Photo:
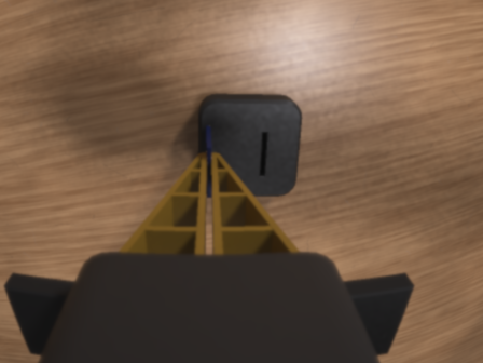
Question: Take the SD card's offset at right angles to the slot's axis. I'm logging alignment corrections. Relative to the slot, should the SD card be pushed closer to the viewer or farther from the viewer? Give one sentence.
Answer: It should be pushed farther from the viewer.
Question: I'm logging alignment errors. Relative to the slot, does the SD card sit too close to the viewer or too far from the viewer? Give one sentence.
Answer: It sits too close to the viewer.
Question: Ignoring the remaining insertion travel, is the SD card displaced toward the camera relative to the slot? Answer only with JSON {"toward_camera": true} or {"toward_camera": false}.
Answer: {"toward_camera": true}
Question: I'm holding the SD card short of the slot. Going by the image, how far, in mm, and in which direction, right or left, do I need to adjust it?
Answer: 27.1 mm, right
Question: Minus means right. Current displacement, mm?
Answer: 27.1 mm
